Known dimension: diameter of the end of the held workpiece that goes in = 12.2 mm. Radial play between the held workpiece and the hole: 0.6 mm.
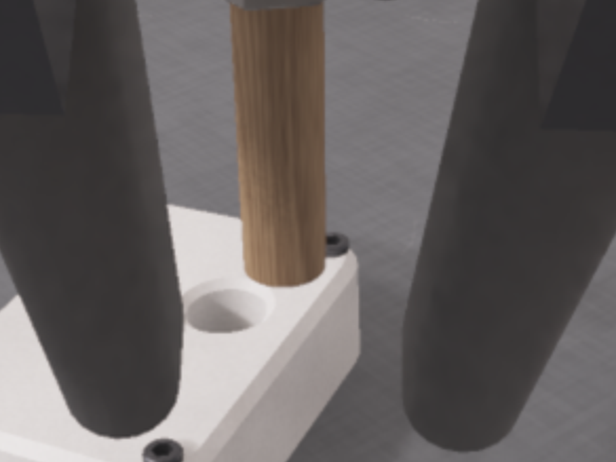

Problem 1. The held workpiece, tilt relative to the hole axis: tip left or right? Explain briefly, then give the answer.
Tip at [284, 265]
30 mm back along its center line: [278, 74]
If it were straight, that would be at [272, 75]
The difference has a component of 6.8 px right
At about 7.48 px/mm, that's 6.8 / 7.48 = 0.9 mm
Its top leans asin(0.9 / 30) = 2° that way, so its tip points left
=> Left
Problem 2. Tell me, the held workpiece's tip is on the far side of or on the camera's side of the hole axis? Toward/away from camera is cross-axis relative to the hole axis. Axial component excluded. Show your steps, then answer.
Tip at [284, 265], hole at [225, 304]
Gap along the axis ≈ 15.6 mm
Pushed straight in, it lands at [290, 350]
Its miss has a component of 51.1 px towards the camera
Scale that way ≈ 3.61 px/mm
Offset = 51.1 / 3.61 = 14.2 mm
=> Camera's side
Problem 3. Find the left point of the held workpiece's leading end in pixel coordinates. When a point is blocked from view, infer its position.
[243, 268]
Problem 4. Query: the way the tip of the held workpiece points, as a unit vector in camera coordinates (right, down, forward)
[0.05, 0.78, 0.63]
